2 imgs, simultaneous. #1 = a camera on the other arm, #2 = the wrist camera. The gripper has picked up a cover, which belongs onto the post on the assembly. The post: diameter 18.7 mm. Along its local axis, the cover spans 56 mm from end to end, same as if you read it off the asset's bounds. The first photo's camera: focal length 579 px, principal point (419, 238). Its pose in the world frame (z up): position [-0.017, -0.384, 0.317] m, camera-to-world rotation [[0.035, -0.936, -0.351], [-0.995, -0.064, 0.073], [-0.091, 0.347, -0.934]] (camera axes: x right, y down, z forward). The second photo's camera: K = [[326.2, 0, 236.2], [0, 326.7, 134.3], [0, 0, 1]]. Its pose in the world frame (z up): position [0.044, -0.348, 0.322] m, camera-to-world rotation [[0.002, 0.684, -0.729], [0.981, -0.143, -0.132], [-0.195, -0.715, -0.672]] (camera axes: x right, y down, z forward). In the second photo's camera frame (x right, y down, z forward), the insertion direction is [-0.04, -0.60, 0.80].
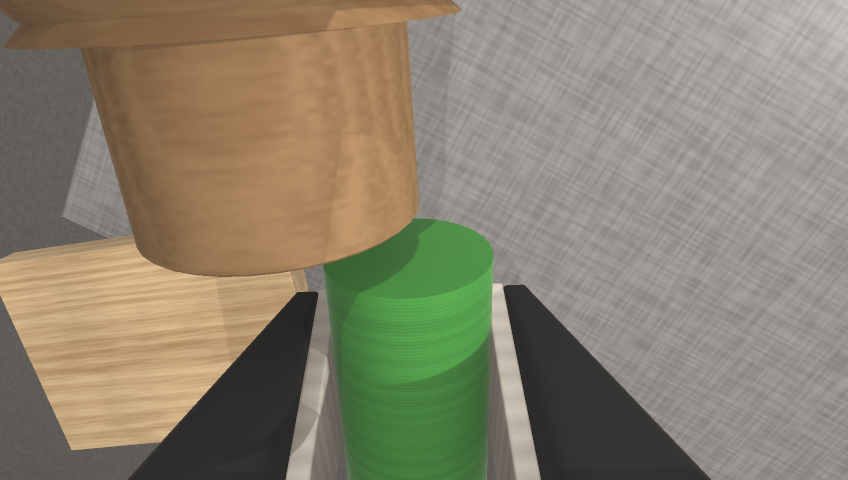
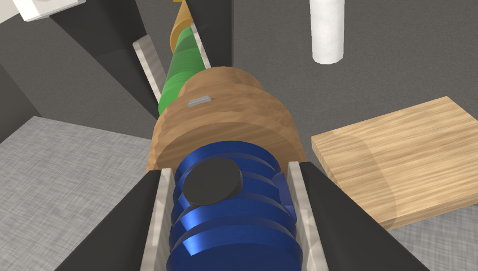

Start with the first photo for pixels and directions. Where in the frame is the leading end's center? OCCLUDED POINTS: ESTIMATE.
(283, 215)
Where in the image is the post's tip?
(407, 253)
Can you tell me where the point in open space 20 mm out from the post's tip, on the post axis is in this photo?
(399, 66)
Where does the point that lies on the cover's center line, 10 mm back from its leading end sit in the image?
(267, 120)
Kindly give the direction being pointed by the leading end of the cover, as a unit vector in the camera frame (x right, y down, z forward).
[0.06, 0.91, 0.40]
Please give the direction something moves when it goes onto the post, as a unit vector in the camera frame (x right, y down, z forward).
[0.03, 0.90, 0.44]
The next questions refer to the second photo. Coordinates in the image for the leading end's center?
(222, 107)
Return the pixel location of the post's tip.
(186, 110)
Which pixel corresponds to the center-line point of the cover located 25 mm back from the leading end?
(226, 161)
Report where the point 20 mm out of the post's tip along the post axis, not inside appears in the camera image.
(180, 148)
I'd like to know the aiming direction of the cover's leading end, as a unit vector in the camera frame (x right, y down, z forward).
[-0.08, -0.62, 0.78]
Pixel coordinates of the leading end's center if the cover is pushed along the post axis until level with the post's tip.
(222, 98)
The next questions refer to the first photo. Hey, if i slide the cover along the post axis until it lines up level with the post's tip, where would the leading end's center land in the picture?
(290, 259)
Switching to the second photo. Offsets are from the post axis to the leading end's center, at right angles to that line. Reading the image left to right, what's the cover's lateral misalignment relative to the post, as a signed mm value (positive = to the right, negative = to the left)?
+11 mm
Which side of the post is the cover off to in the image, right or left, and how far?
Right, 11 mm
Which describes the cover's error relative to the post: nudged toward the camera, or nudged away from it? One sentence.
It's nudged toward the camera.
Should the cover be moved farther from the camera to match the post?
Yes
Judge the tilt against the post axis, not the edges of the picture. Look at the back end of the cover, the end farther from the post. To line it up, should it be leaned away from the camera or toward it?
Toward it
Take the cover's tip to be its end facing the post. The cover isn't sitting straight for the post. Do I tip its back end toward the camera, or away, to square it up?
Toward
